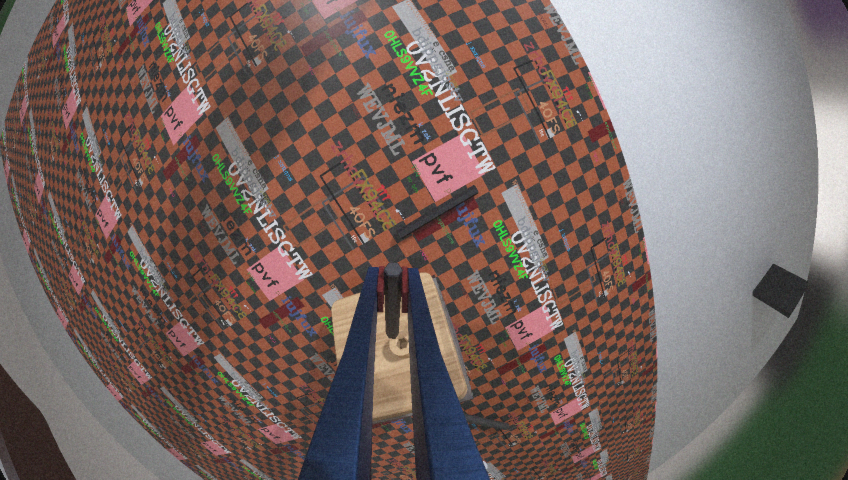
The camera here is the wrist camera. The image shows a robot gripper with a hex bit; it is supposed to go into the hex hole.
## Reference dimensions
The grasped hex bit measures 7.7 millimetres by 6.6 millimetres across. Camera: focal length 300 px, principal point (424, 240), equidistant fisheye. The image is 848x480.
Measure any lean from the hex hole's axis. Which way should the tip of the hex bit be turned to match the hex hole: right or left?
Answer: Right
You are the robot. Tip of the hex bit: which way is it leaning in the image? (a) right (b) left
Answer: b
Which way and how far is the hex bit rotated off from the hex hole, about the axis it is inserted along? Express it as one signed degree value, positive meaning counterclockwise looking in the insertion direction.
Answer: -11°
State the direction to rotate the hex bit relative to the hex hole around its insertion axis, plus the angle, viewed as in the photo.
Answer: counterclockwise, 11°
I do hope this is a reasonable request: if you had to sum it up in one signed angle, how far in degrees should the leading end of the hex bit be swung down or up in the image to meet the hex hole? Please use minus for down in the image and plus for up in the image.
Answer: +4°
